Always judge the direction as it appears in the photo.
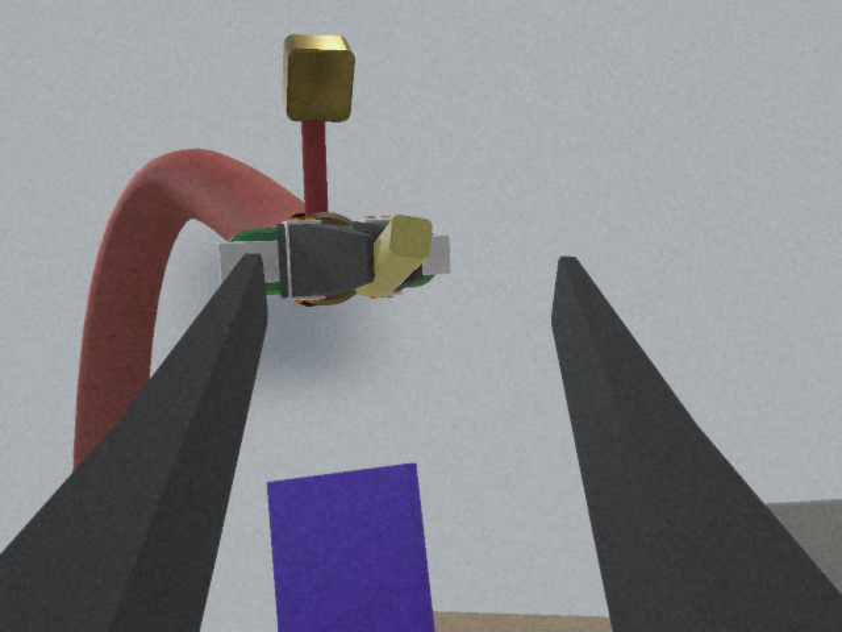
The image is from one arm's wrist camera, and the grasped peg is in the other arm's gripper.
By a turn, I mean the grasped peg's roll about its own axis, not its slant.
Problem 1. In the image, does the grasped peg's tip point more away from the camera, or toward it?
toward
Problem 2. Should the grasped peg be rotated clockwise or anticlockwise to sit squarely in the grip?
anticlockwise
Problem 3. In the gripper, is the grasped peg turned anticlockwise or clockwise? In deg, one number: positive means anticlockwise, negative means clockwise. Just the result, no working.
-10.9
